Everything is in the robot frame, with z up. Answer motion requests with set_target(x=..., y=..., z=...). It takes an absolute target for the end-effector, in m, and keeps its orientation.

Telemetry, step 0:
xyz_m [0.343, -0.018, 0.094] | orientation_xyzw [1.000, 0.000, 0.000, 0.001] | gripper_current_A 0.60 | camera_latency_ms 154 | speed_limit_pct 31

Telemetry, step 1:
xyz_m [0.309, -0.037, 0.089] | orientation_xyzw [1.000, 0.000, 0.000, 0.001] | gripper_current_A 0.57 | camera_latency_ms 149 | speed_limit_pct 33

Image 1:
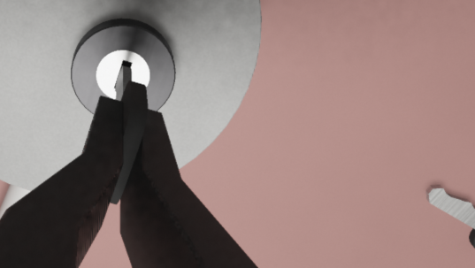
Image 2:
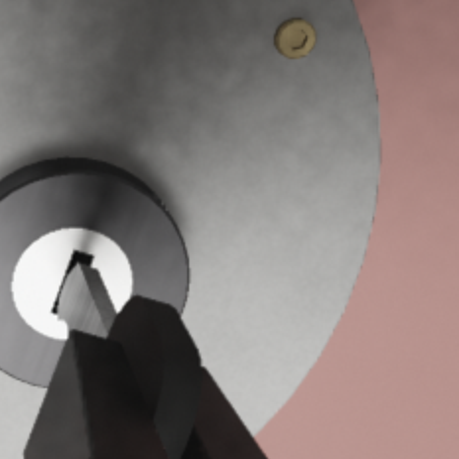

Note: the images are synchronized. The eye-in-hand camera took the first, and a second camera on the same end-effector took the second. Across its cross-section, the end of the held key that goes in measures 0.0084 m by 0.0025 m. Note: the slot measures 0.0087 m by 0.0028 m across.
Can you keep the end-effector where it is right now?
set_target(x=0.309, y=-0.037, z=0.089)
